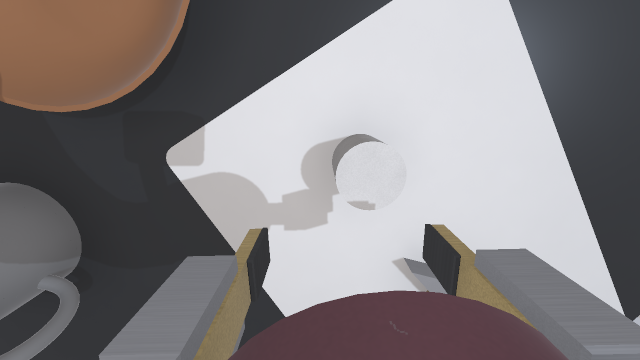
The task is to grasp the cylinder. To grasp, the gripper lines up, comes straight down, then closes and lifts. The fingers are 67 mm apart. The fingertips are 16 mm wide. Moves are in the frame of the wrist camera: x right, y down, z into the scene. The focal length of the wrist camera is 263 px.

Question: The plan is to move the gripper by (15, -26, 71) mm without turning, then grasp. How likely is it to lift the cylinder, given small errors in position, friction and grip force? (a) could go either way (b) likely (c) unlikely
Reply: b

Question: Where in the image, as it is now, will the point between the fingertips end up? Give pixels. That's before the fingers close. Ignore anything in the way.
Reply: (356, 182)

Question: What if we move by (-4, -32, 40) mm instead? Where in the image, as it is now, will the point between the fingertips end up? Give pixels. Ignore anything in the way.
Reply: (332, 171)

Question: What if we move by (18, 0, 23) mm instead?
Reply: (375, 231)

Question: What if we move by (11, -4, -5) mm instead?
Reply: (374, 235)

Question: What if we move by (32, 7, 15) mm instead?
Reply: (408, 248)

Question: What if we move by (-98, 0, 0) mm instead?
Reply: (120, 242)

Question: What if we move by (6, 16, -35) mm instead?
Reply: (376, 320)

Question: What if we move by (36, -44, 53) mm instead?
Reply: (393, 153)
